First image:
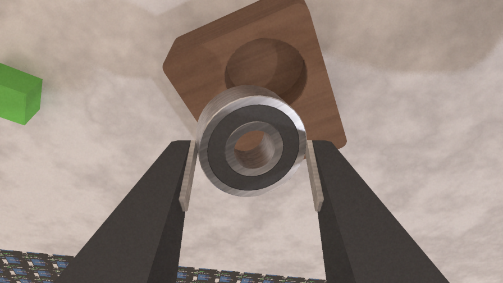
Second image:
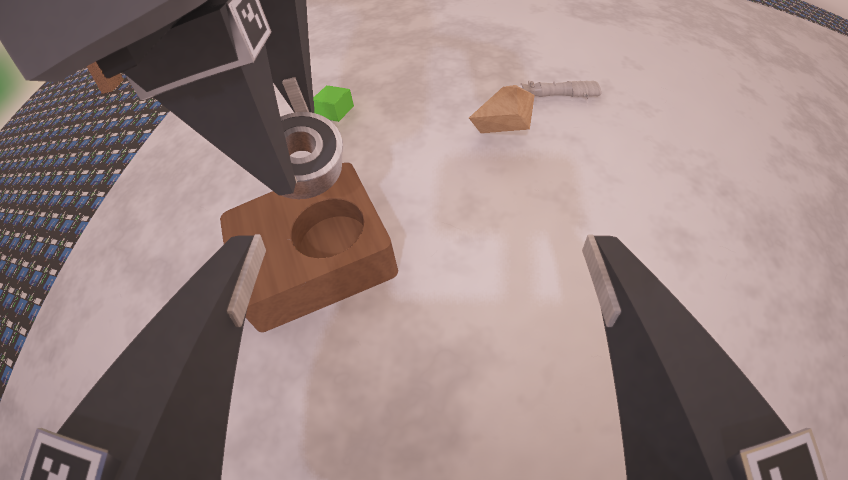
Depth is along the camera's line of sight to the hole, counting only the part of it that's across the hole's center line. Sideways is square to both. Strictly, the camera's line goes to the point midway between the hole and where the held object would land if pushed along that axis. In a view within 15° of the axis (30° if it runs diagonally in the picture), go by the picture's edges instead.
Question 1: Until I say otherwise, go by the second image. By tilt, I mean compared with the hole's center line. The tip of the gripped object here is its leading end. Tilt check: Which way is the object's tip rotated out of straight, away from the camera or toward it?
The tip is rotated 18° away from the camera.
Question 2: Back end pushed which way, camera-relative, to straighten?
Away from the camera.
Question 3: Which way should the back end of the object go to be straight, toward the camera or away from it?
Away from the camera, by 18°.
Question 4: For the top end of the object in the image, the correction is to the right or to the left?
left
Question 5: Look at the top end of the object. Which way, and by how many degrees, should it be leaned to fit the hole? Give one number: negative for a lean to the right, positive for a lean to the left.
+9°
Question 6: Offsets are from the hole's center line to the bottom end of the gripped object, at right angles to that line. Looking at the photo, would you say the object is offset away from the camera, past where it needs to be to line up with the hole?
Yes
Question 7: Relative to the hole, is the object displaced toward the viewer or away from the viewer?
Away from the viewer
